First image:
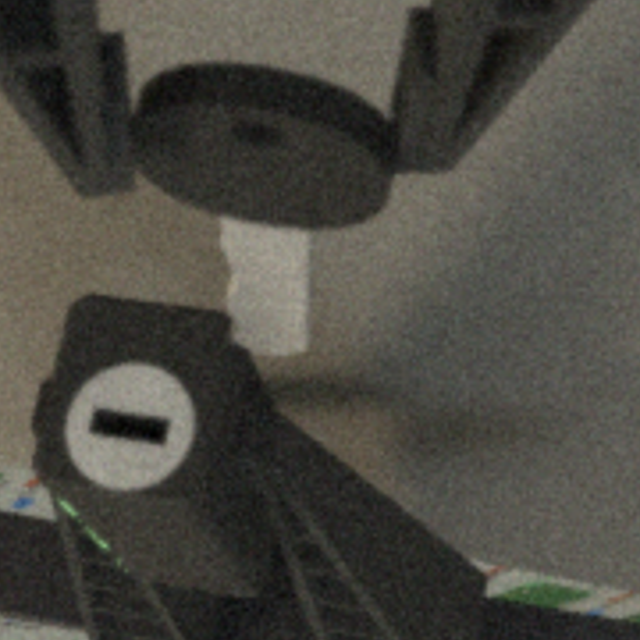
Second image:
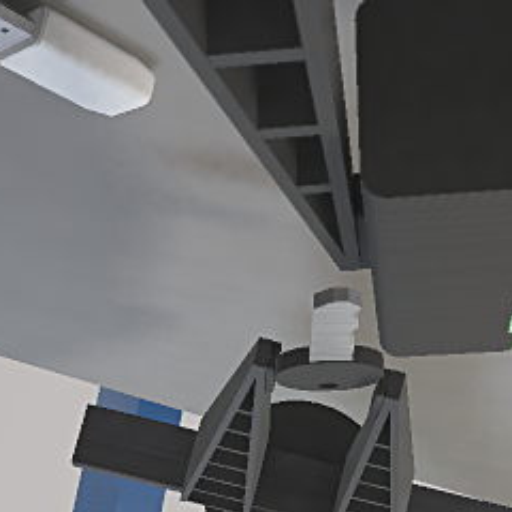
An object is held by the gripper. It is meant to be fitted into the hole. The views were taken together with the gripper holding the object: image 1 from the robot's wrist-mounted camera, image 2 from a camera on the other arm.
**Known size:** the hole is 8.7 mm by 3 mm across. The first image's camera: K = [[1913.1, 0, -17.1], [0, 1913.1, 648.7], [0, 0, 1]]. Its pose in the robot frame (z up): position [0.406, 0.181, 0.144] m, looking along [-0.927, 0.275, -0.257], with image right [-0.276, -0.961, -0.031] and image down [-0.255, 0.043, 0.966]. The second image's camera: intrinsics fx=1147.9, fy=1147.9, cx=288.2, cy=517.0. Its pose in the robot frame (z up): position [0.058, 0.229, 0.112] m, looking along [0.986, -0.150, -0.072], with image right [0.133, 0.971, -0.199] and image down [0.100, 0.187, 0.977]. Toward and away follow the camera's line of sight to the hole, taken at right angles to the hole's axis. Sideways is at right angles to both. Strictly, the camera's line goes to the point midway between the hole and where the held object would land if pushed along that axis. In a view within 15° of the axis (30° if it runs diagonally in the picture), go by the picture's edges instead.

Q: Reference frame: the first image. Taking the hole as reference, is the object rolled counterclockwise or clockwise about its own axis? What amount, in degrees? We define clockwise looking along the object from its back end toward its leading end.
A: 0 deg
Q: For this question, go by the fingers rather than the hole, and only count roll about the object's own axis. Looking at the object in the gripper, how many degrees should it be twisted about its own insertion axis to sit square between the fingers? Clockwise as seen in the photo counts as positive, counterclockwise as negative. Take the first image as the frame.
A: -15°
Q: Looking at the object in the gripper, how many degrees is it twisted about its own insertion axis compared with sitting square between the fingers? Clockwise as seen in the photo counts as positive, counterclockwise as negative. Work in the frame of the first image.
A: 15°
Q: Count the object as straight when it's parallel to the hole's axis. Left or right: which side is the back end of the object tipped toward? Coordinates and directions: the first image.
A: Right
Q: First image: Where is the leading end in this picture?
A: x=267, y=342
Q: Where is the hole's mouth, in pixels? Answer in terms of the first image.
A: x=129, y=426
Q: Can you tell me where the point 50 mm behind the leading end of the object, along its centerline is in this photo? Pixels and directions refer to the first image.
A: x=261, y=107
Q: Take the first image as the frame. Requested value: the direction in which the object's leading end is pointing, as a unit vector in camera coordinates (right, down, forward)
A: [0.15, 0.20, 0.97]
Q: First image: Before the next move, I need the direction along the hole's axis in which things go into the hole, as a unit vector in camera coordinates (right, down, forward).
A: [0.28, 0.17, 0.94]
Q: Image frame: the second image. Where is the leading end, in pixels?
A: x=340, y=294
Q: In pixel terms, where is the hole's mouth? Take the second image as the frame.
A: x=446, y=303
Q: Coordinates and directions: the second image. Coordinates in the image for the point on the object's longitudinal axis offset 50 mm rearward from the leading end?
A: x=327, y=378
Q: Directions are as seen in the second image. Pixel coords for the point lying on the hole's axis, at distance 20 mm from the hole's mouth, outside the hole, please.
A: x=443, y=349
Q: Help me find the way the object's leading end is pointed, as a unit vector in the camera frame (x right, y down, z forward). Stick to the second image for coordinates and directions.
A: [0.01, -0.14, -0.99]
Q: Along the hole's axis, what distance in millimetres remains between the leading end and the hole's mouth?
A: 13.0 mm
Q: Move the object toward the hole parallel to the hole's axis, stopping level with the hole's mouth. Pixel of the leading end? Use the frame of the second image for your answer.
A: x=334, y=260
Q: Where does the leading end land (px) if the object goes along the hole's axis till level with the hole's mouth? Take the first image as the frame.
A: x=284, y=382
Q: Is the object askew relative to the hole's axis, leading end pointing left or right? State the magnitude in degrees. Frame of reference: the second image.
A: right, 7 deg
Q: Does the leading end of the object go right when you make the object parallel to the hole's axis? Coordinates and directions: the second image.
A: no
